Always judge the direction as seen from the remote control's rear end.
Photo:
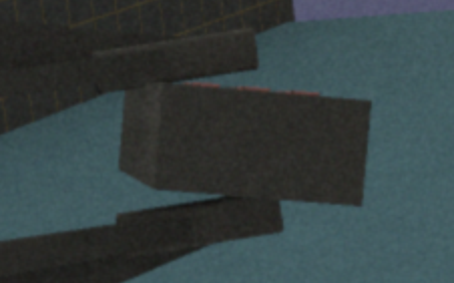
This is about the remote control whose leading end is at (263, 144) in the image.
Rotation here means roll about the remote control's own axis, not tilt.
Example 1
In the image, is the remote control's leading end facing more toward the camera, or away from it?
toward
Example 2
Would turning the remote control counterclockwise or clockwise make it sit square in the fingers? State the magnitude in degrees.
clockwise, 14 degrees
